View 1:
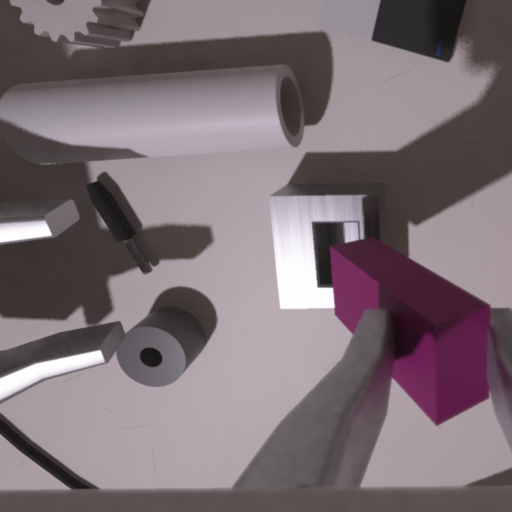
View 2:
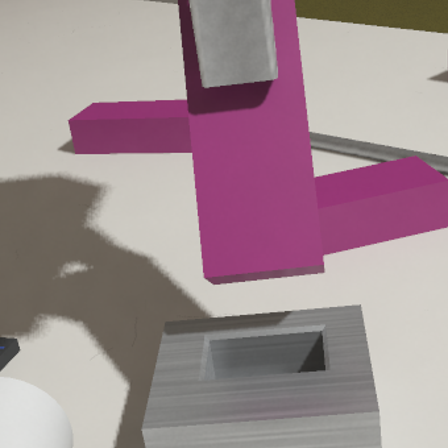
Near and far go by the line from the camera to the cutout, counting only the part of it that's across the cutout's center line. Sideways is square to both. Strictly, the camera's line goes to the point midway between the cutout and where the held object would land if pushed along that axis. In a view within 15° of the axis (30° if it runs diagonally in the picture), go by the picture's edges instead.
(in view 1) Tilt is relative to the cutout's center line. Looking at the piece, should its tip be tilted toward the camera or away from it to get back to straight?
toward
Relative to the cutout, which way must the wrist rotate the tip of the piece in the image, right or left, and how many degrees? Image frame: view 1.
Right, 29 degrees
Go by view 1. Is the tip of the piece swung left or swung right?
It's swung left.
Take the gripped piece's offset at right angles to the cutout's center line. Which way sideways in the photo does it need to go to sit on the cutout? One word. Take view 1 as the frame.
left
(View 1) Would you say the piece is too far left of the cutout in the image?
No
